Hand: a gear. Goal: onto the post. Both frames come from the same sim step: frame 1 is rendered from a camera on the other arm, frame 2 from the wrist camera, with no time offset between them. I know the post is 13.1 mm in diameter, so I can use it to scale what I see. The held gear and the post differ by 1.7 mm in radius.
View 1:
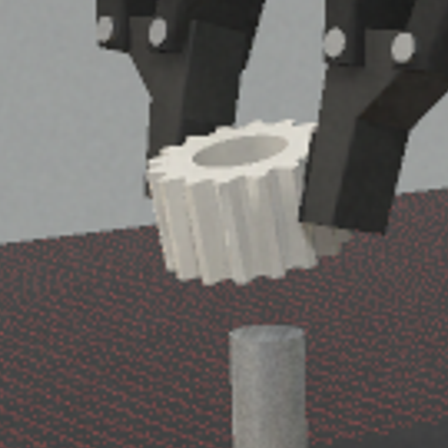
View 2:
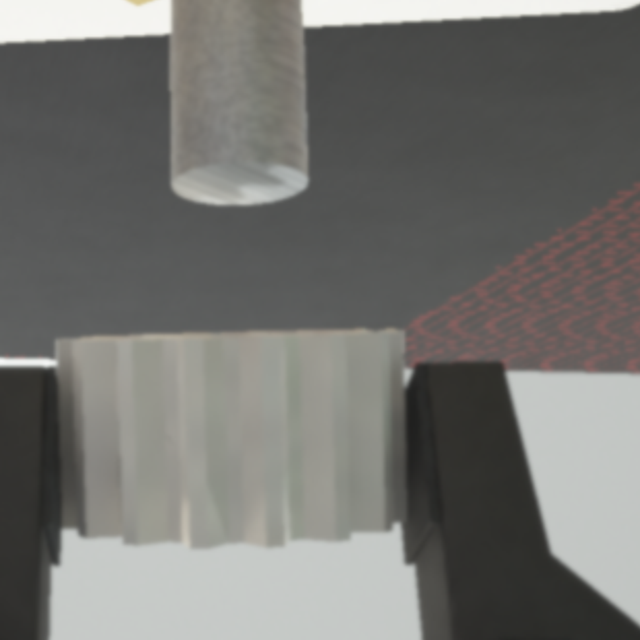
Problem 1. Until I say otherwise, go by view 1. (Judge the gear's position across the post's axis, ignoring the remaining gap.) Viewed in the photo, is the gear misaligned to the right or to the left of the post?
Left
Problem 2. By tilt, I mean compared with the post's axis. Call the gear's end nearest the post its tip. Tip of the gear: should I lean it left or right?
Left.
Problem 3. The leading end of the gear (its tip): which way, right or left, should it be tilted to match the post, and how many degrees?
Left, 8°
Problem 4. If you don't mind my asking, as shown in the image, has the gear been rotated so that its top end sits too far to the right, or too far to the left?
Its top end sits 8° too far to the left.
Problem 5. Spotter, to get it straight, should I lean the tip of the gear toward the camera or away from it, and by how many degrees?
Toward the camera, 9°
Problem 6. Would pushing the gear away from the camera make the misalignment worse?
Yes
